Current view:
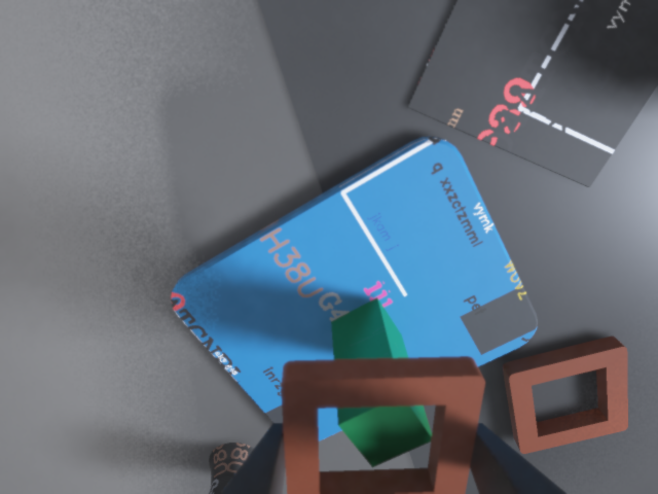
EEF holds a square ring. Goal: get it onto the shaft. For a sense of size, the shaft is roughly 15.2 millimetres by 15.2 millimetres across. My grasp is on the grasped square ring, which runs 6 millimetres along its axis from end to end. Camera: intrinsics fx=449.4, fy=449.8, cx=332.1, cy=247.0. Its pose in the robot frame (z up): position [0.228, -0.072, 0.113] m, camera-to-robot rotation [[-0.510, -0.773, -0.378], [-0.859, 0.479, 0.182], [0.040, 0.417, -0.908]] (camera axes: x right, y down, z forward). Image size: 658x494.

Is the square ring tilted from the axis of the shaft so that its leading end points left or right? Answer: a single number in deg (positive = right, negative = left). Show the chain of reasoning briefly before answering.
Leading end at [375, 429]
10 mm back along its center line: [382, 472]
If it were straight, that would be at [382, 472]
The difference has a component of 0.0 px right
At about 5.49 px/mm, that's 0.0 / 5.49 = 0.0 mm
Its rear end leans asin(0.0 / 10) = 0° that way
So: 0

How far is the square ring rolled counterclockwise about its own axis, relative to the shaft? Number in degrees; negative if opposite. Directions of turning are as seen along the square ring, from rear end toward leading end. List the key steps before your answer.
Across its leading end, its midline runs from [286, 432] to [463, 426]
Matched to the shaft, that would run from [300, 464] to [456, 391]
So it's rolled about 31° clockwise
So: -31

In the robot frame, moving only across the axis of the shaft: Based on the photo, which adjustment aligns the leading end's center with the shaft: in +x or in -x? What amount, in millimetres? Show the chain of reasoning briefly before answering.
Move right ≈ 2.1 mm, along [-0.35, -0.94, 0.00]
Move away from the camera ≈ 4.8 mm, along [-0.94, 0.35, 0.00]
x: 2.1 × -0.35 + 4.8 × -0.94 = -5.2 mm
So: 5.2 mm -x

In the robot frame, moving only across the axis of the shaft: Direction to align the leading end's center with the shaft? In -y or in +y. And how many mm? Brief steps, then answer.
Move right ≈ 2.1 mm, along [-0.35, -0.94, 0.00]
Move away from the camera ≈ 4.8 mm, along [-0.94, 0.35, 0.00]
y: 2.1 × -0.94 + 4.8 × 0.35 = -0.3 mm
So: 0.3 mm -y

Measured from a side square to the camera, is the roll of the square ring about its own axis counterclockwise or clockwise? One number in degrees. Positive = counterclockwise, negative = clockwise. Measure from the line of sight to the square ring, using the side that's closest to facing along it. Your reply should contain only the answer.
-9

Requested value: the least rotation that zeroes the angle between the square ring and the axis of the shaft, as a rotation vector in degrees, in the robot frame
[0, 0, 0]

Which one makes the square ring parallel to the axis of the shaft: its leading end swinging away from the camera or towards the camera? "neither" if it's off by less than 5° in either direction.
neither

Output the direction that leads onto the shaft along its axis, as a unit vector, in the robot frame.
[0.00, 0.00, -1.00]

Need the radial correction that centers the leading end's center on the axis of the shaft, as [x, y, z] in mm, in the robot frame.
[-5.3, -0.2, 0.0]

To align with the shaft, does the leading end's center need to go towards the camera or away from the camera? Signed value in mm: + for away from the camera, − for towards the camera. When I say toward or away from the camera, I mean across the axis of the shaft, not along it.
4.8
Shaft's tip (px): [386, 433]
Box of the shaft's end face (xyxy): [338, 394, 433, 467]
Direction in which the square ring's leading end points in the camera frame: [-0.04, -0.42, 0.91]
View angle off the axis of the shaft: 48°
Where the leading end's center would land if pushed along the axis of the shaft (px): [374, 417]
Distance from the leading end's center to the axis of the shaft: 5.3 mm
